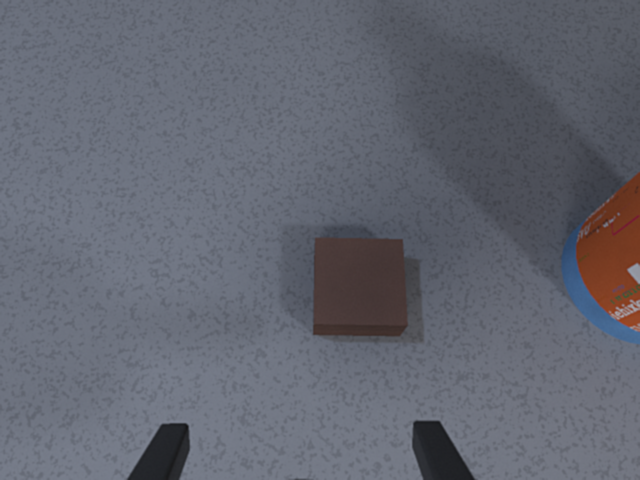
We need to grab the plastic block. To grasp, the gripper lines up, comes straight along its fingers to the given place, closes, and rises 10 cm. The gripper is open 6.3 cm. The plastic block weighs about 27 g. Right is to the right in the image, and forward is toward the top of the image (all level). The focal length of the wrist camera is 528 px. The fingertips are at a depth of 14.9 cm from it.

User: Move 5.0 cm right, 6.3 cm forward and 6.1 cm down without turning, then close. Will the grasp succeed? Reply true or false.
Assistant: false
